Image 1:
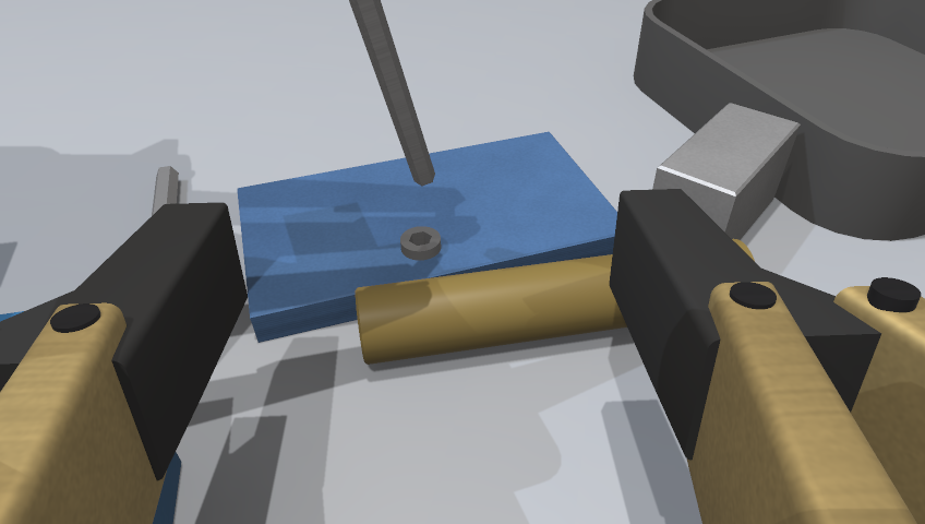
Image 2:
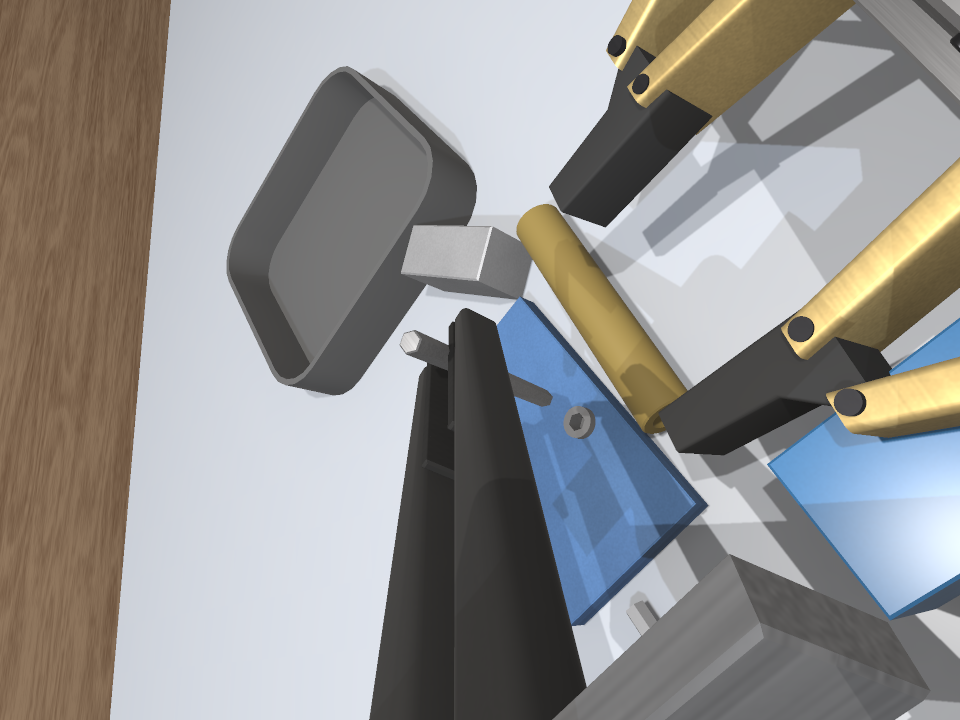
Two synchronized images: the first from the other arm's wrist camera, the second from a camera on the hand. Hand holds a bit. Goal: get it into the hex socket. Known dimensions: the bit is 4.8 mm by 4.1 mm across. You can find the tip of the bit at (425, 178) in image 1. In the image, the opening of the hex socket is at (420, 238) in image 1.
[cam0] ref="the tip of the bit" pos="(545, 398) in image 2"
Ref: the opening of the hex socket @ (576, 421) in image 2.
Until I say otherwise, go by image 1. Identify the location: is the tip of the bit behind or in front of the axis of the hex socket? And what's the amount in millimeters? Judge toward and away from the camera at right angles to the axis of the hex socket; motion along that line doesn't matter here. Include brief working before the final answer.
Image 1: tip at (425, 178), hex socket at (420, 238)
Image 2: tip at (545, 398), hex socket at (576, 421)
Let g be the gap along the axis, d the offset away from image 1's camera, and s the offset to the right in image 1
s ≈ 2.0 mm
In image 1 it looks 12.6 mm out along the axis: 0.79 g + 0.62 d - 0.01 s = 12.6
In image 2 it looks -3.9 mm across the axis (down is positive): 0.71 d - 0.7 s = -3.9
Solving: g = 18.7 mm, d = -3.5 mm
=> 3.5 mm in front
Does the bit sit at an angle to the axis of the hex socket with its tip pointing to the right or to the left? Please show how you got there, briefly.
Tip at (425, 178)
30 mm back along its center line: (385, 62)
If it were straight, that would be at (415, 38)
The difference has a component of 31.0 px to the left
At about 5.65 px/mm, that's 31.0 / 5.65 = 5.5 mm
Its tail end leans asin(5.5 / 30) = 11° that way, so its tip points to the right
=> right
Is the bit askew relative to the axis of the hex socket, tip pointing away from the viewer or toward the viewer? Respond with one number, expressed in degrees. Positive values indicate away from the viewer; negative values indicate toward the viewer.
13
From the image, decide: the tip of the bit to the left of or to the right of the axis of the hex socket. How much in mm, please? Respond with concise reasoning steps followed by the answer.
Tip at (425, 178), hex socket at (420, 238)
Gap along the axis ≈ 18.7 mm
Pushed straight in, it lands at (429, 247)
Its miss has a component of 8.7 px to the right
Scale that way ≈ 4.3 px/mm
Offset = 8.7 / 4.3 = 2.0 mm
=> 2.0 mm right
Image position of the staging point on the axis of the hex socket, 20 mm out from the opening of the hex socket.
(414, 165)
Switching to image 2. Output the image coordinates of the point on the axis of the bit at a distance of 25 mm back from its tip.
(510, 384)
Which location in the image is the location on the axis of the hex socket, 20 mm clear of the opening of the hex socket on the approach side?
(535, 411)
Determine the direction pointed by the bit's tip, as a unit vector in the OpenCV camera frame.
[0.42, 0.19, 0.89]
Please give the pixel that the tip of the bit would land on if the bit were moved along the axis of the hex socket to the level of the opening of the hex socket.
(582, 409)
